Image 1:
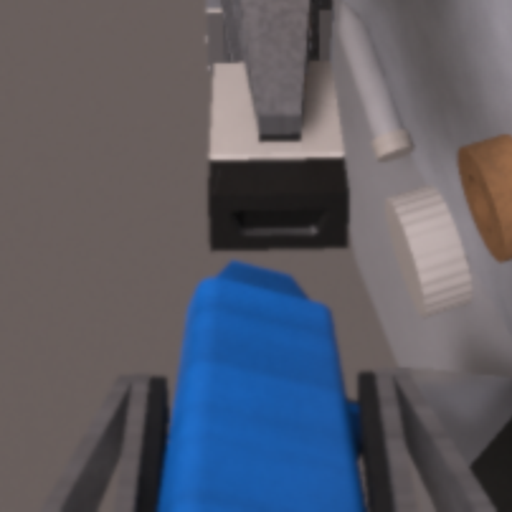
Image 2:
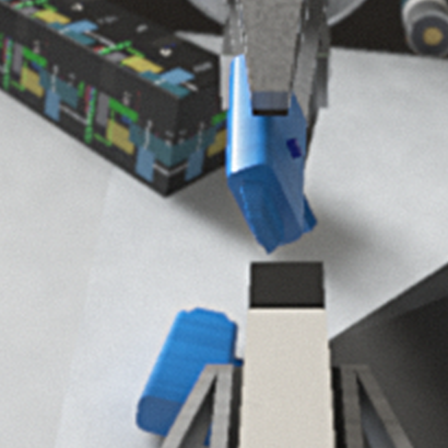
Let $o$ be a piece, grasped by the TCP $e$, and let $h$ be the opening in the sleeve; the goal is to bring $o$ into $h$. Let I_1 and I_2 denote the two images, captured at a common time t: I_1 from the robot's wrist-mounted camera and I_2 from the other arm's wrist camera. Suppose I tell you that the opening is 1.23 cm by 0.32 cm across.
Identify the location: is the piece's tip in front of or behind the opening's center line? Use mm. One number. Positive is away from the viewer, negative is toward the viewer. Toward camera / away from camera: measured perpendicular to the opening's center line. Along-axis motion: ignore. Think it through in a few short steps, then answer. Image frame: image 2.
Image 2: tip at (264, 235), opening at (286, 313)
Image 1: tip at (259, 273), opening at (279, 222)
Let g be the gap along the axis, d the offset away from image 2's camera, and s the offset to the right in image 2
s ≈ -3.4 mm
In image 2 it looks 10.0 mm out along the axis: 0.78 g - 0.63 d - 0.01 s = 10.0
In image 1 it looks -2.7 mm across the axis (right is positive): 1.0 d - 0.01 s = -2.7
Solving: g = 10.6 mm, d = -2.7 mm
Answer: -2.7

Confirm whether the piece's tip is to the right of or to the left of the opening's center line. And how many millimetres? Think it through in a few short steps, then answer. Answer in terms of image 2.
Tip at (264, 235), opening at (286, 313)
Gap along the axis ≈ 10.7 mm
Pushed straight in, it lands at (262, 298)
Its miss has a component of 24.9 px to the left
Scale that way ≈ 7.33 px/mm
Offset = 24.9 / 7.33 = 3.4 mm
Answer: 3.4 mm left

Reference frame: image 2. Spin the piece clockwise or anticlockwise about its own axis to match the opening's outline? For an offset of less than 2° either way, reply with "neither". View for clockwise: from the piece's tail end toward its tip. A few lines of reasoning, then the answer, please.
Across its tip, its midline runs from (258, 236) to (270, 233)
Matched to the opening, that would run from (257, 235) to (270, 235)
So it's rolled about 21° clockwise
Answer: Anticlockwise

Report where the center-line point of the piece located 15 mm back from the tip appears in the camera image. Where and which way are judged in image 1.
(261, 395)

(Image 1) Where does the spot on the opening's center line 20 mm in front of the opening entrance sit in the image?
(285, 365)

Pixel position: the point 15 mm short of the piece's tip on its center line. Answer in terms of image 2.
(266, 162)

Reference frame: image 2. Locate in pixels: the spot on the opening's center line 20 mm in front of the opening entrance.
(286, 201)

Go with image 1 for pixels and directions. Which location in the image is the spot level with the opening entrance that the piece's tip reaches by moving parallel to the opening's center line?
(258, 203)

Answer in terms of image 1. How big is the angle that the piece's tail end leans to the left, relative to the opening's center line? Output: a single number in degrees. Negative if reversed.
0

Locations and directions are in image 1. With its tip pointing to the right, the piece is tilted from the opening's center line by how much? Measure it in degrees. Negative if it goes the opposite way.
0
